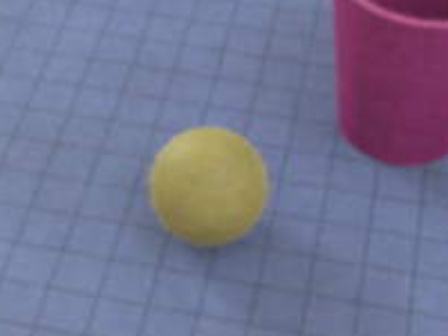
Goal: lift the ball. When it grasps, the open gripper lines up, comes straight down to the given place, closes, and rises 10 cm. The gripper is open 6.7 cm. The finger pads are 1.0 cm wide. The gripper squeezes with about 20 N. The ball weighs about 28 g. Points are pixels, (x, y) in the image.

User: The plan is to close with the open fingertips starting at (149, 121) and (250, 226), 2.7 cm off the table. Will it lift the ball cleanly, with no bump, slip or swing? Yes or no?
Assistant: Yes
